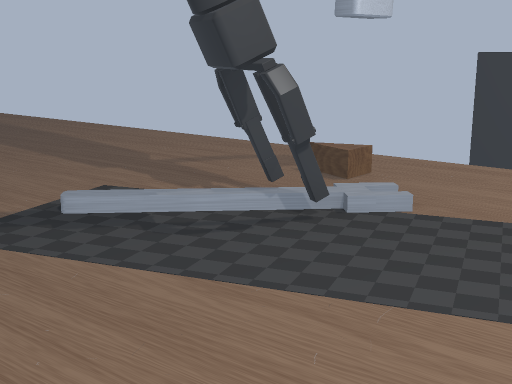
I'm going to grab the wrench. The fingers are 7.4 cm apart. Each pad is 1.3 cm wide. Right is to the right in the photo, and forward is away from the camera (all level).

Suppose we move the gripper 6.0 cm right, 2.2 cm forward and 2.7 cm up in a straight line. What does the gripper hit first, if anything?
Nothing
